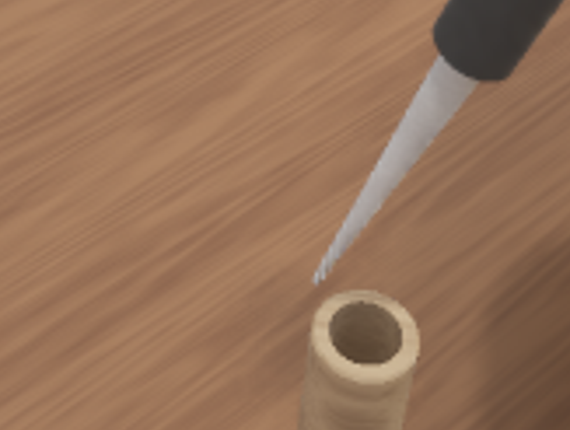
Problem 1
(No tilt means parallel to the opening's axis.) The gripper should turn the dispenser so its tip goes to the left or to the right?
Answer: So the tip goes to the right.

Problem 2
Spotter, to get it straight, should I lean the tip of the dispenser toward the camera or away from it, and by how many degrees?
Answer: Toward the camera, 4°

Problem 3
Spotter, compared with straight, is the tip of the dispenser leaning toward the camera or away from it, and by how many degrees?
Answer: Away from the camera, 4°

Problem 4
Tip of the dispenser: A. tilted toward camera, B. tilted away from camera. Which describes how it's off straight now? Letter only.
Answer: B

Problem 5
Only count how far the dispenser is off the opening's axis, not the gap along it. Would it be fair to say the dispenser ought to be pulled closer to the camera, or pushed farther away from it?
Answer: pulled

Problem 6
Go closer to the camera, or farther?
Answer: Closer.

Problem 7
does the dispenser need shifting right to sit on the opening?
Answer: yes
